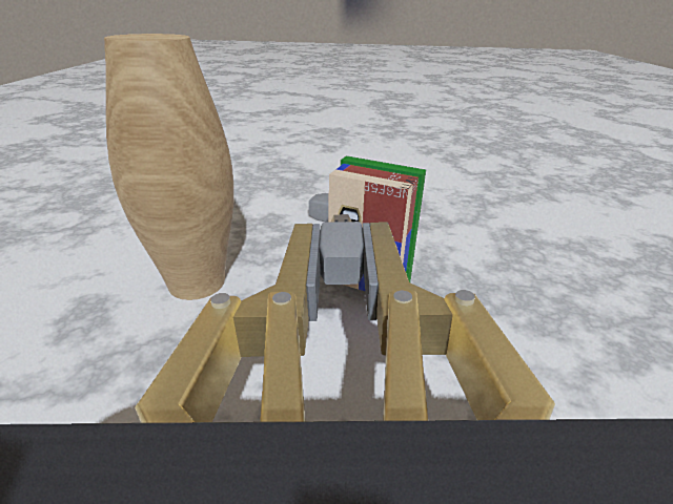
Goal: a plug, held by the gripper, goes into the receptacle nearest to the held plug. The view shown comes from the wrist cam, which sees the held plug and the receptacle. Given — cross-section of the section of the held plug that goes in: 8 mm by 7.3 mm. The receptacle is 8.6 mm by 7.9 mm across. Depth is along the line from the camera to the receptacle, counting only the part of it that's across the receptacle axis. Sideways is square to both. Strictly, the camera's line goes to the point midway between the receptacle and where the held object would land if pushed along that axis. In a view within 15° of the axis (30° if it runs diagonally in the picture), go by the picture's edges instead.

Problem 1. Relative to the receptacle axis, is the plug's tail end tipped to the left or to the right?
right

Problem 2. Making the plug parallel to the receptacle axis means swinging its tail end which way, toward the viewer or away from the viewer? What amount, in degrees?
17 degrees away

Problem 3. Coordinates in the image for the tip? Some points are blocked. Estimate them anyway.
(341, 222)

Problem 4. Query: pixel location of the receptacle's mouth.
(349, 216)

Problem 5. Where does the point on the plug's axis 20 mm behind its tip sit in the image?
(341, 248)

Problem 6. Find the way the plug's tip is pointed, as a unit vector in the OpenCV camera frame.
[0.00, -0.51, 0.86]

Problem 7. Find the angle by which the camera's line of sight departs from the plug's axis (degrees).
27

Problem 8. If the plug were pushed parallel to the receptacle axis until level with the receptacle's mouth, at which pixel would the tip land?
(349, 214)
